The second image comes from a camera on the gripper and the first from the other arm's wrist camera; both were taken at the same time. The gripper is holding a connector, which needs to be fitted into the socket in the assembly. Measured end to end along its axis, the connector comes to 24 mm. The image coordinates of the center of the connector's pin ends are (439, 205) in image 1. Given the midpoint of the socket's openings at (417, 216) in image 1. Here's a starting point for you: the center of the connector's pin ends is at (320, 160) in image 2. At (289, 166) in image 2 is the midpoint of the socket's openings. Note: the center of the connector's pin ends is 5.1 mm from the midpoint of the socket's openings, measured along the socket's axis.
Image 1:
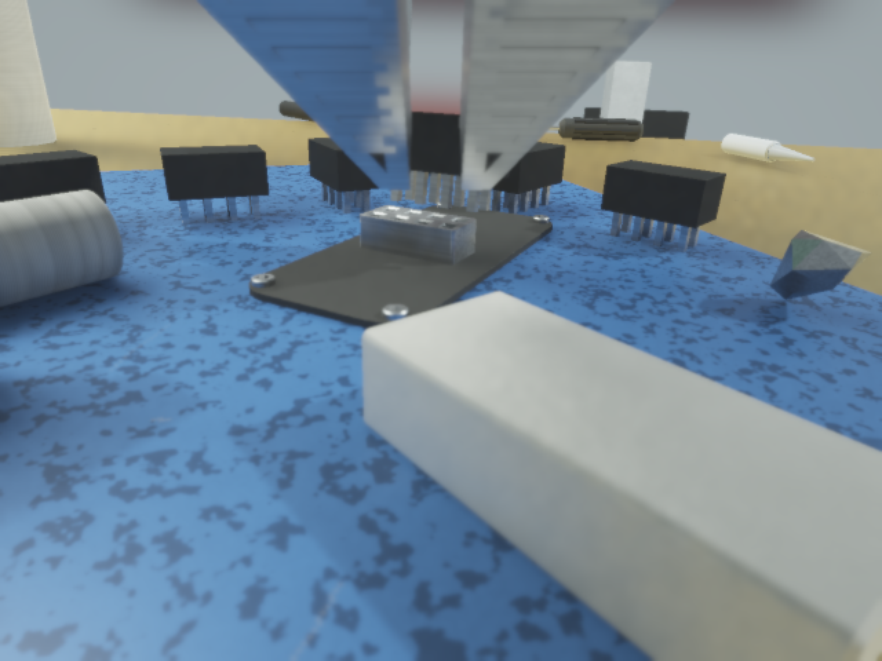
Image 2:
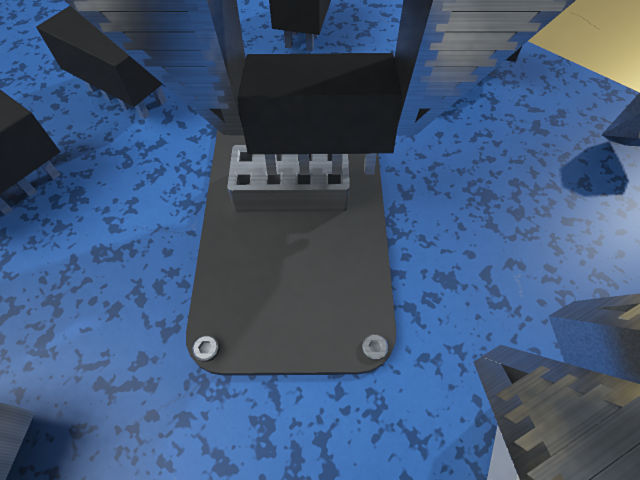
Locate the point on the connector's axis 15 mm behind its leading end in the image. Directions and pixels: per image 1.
(444, 150)

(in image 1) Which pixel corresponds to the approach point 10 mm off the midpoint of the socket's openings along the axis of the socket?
(418, 182)

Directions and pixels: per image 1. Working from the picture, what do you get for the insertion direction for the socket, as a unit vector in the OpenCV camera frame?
[-0.03, 0.91, 0.42]

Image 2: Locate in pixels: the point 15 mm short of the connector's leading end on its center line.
(320, 110)

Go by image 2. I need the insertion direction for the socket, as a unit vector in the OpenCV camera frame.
[0.00, 0.51, 0.86]

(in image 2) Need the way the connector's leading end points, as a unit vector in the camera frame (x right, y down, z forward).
[0.01, 0.63, 0.78]

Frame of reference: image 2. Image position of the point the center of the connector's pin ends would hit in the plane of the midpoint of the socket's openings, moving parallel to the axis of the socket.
(320, 173)

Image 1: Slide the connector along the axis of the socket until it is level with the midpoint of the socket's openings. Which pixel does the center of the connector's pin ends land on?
(439, 222)

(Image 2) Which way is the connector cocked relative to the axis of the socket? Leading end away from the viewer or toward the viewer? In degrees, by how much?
Toward, 8 degrees

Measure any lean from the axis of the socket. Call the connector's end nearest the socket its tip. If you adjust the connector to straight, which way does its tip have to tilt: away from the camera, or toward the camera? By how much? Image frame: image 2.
Away from the camera, 8 degrees

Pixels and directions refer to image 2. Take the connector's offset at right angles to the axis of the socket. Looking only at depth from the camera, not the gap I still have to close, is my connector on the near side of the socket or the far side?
It's on the near side.

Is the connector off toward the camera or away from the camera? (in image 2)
toward the camera

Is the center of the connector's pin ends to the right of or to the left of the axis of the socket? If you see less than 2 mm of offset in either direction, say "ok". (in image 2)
Right

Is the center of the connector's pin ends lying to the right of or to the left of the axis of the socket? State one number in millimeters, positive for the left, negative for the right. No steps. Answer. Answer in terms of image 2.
-8.3

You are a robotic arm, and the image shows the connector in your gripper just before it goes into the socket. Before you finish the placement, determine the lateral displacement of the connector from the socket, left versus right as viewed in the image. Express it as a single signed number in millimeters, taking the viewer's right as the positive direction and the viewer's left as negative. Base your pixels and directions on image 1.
+6.2 mm

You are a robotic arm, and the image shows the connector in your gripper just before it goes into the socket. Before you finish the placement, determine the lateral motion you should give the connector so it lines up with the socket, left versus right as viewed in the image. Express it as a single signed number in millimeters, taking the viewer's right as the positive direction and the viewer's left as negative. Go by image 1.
-6.2 mm
